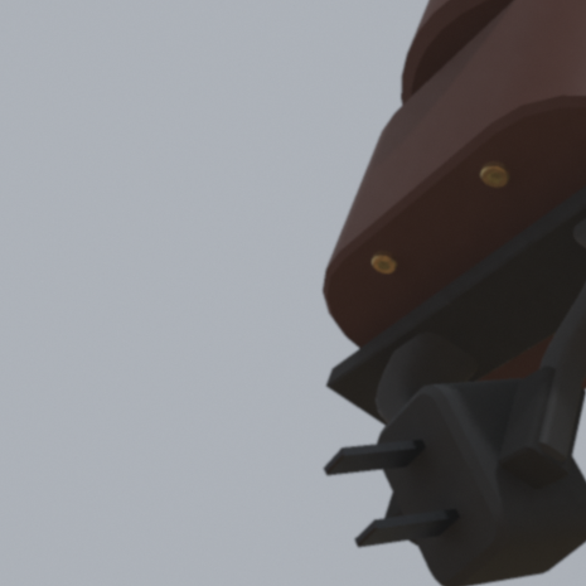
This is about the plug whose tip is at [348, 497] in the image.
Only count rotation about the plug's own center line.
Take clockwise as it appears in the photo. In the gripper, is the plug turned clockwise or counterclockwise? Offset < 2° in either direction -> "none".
counterclockwise
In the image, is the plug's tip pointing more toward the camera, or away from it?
toward
